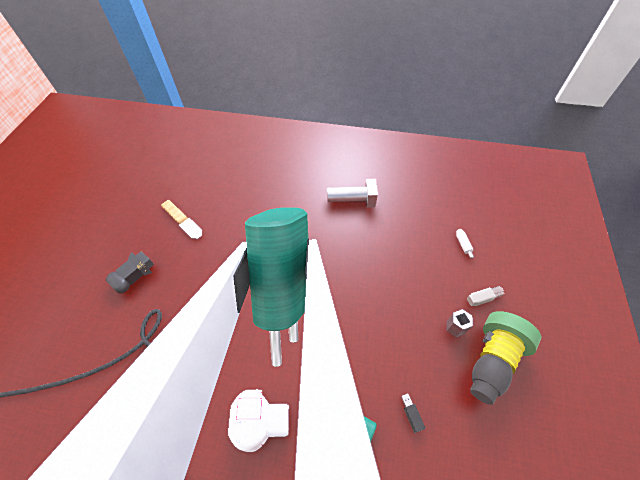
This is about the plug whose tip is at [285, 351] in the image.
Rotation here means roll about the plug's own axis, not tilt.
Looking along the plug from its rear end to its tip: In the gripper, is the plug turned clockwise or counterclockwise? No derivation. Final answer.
Clockwise

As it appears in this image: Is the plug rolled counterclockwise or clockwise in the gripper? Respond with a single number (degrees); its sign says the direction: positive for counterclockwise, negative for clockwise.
-18

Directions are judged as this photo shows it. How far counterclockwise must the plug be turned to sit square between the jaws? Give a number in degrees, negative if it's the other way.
+18

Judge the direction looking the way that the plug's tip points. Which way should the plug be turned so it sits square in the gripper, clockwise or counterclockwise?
Counterclockwise
